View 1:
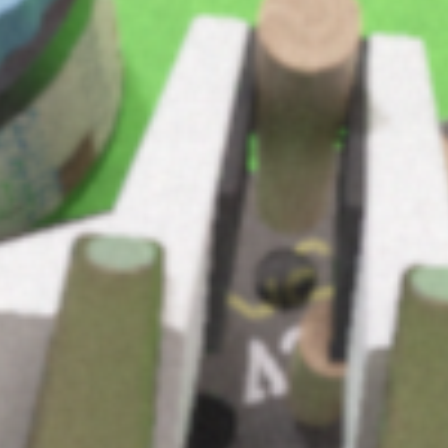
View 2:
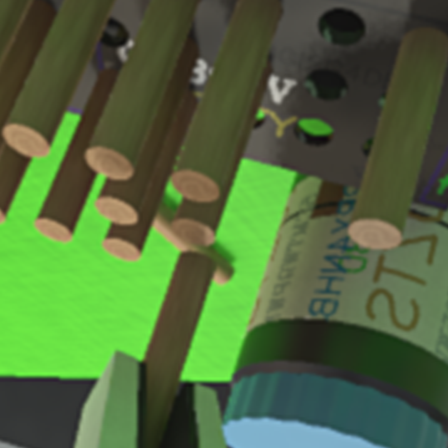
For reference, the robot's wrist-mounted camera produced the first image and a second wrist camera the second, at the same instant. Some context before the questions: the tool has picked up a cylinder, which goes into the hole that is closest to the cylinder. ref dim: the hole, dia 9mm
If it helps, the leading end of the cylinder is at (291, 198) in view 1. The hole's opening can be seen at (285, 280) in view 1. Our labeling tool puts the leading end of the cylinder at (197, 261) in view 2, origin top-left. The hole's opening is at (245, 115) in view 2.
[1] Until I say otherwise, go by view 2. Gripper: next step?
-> Shift the cylinder 0.6 mm left and 1.7 mm to the near side. Then slide it straight in.
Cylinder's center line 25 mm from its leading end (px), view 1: (297, 135)
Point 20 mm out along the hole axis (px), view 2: (220, 189)
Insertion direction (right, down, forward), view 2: [0.32, -0.90, 0.30]
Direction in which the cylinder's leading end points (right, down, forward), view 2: [0.31, -0.90, 0.30]
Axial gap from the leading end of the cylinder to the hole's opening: 37.4 mm
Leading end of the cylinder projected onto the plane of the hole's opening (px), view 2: (246, 121)
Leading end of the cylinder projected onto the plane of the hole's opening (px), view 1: (279, 268)
